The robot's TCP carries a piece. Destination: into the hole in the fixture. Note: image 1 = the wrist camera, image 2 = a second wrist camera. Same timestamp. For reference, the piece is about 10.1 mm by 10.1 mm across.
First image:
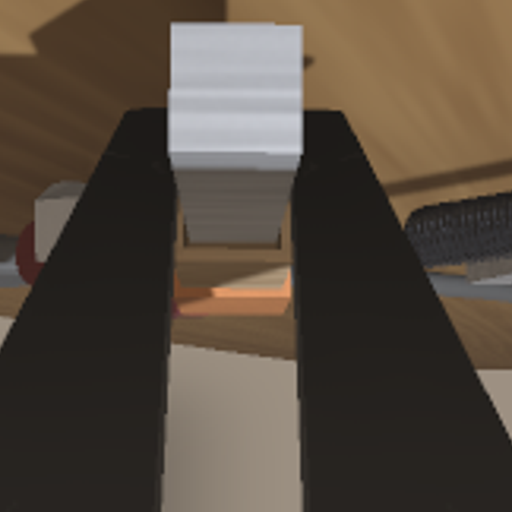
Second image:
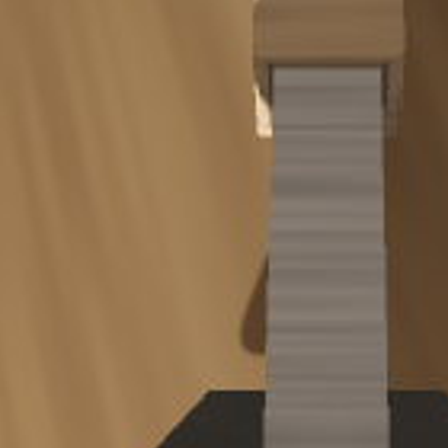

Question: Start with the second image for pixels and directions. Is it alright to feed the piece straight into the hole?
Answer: Yes. It's lined up and straight, so push it straight in.
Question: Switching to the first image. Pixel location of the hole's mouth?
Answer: (232, 200)
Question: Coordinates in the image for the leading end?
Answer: (233, 198)
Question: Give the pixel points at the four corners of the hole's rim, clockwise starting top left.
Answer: (183, 151), (281, 152), (281, 249), (182, 248)
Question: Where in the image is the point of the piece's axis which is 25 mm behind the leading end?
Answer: (234, 161)
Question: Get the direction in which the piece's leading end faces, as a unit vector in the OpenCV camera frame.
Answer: [0.00, 0.23, 0.97]
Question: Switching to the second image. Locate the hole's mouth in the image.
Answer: (328, 97)
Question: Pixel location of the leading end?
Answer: (327, 99)
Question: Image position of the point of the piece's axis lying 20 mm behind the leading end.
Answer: (326, 281)
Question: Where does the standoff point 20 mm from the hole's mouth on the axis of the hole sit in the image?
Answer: (328, 279)
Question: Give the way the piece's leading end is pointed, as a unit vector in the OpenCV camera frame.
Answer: [0.00, -0.83, 0.55]
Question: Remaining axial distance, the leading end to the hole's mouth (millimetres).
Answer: 0 mm
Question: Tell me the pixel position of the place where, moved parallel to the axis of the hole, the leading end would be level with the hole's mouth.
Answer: (327, 98)
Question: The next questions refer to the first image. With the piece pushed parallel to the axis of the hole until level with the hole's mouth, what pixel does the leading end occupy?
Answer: (233, 199)
